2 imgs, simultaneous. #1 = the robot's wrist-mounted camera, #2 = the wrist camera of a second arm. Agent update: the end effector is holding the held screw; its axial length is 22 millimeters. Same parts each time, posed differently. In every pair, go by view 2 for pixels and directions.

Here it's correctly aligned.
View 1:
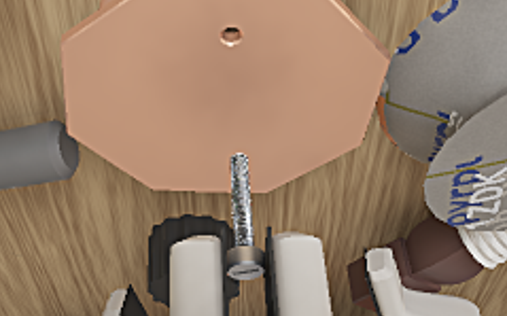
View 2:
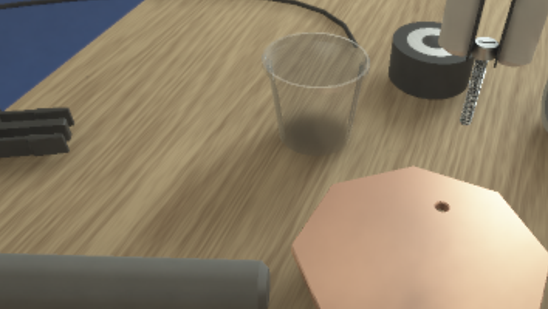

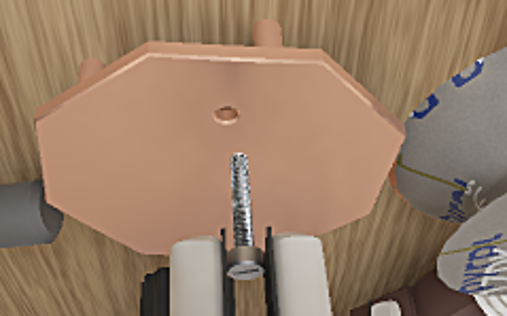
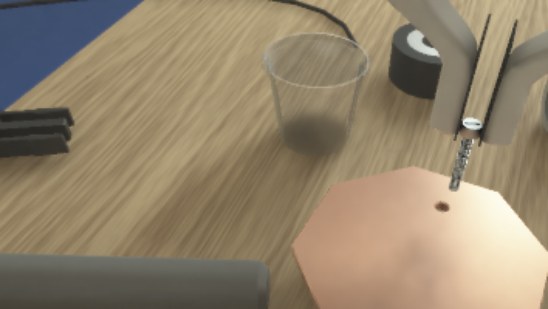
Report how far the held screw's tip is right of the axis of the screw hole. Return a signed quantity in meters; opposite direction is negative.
+0.0017
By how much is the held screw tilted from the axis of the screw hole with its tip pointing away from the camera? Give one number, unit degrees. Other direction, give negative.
-2.4
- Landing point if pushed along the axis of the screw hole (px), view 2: (447, 209)
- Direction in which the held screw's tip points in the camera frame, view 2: [-0.08, 0.67, 0.73]
